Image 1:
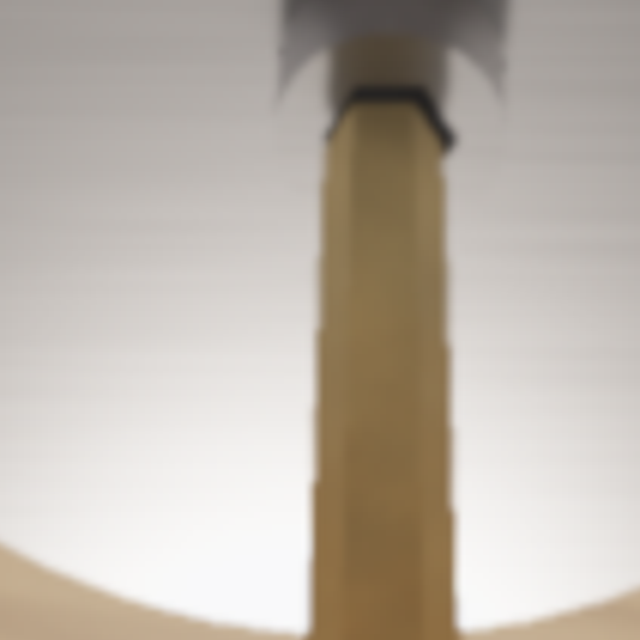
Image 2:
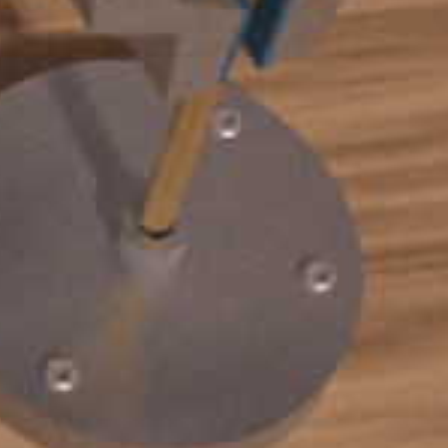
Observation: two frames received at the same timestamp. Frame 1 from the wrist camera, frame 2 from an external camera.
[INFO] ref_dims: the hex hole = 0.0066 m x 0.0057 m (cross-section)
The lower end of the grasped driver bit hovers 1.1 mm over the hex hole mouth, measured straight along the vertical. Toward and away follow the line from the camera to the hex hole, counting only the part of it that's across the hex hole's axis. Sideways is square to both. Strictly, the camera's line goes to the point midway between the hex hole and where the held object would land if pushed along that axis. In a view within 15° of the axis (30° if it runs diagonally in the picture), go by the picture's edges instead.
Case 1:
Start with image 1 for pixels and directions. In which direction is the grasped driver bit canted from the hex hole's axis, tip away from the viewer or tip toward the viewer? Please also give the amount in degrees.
0°
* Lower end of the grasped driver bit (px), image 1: [383, 147]
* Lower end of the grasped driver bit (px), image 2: [155, 219]
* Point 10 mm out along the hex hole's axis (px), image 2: [166, 193]
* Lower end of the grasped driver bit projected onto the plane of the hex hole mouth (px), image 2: [154, 222]
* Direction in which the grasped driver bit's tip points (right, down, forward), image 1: [0.01, -0.60, 0.80]
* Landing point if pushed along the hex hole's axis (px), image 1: [383, 136]
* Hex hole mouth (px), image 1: [390, 139]
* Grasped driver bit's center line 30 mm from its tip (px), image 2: [188, 128]
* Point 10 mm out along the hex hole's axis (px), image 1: [389, 251]
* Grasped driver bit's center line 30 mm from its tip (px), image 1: [382, 543]
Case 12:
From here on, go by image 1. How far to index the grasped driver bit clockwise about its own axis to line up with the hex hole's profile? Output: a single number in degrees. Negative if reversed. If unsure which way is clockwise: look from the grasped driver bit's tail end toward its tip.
0
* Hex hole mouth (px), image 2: [156, 222]
